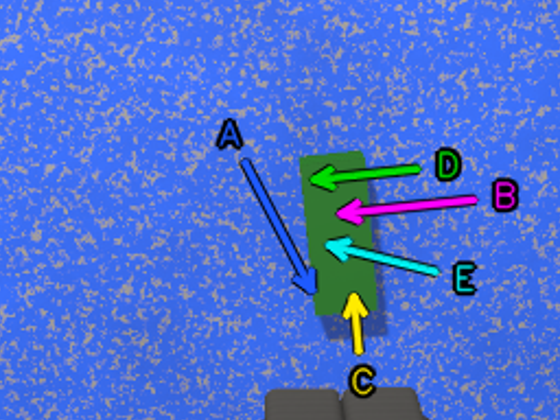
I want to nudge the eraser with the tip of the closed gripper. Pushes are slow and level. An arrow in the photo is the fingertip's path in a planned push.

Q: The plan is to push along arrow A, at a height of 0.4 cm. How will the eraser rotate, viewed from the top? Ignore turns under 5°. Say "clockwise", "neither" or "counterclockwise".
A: counterclockwise
